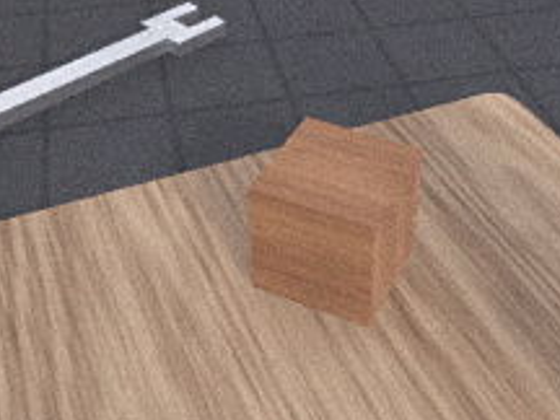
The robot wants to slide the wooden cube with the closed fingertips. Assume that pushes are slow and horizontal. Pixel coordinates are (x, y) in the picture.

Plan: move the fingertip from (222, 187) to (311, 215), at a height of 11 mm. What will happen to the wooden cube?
It slides, and turns clockwise by about 25° (seen from above).

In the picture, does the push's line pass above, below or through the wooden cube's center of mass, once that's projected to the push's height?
Above it
